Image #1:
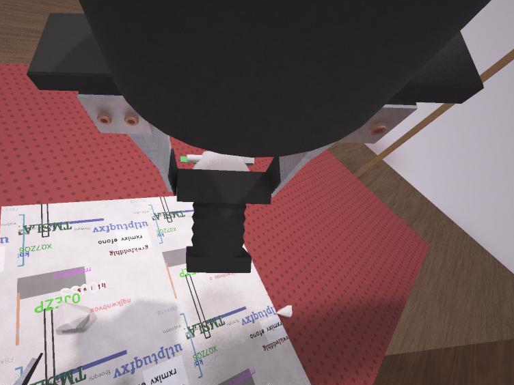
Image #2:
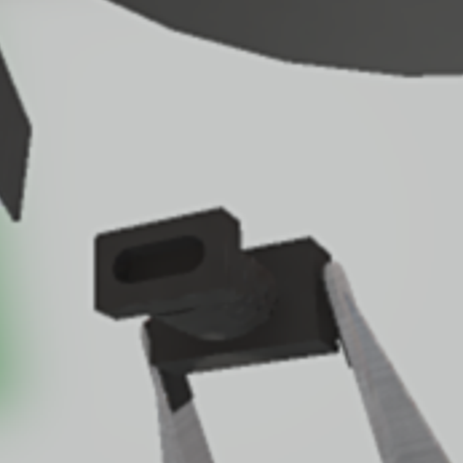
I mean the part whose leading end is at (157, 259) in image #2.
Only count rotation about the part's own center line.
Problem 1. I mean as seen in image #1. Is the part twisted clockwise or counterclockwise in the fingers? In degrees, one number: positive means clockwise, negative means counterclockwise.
-6.8

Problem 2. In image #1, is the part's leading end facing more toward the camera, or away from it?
away

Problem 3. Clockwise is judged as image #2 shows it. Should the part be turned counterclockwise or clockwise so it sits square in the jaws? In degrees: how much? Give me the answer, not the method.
6.8 deg counterclockwise
